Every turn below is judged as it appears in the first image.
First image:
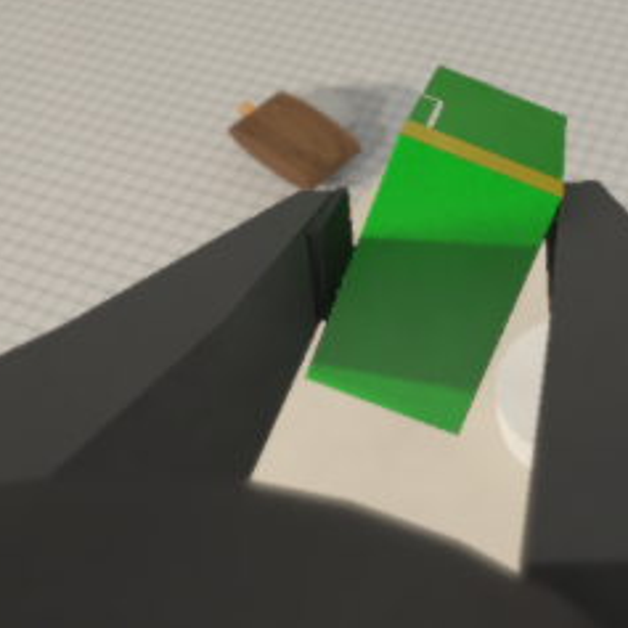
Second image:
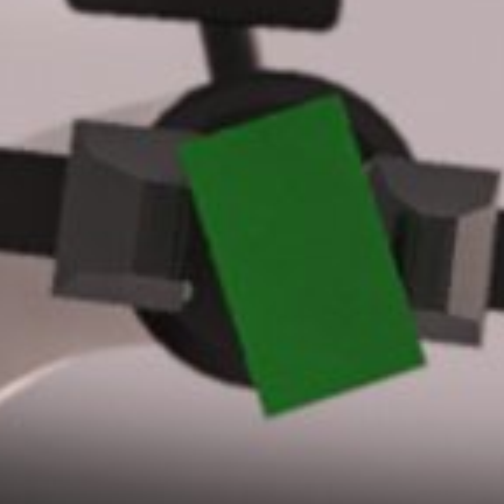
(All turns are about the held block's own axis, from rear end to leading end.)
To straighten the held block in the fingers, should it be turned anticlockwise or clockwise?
anticlockwise
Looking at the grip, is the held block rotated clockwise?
yes
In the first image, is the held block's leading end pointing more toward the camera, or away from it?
away
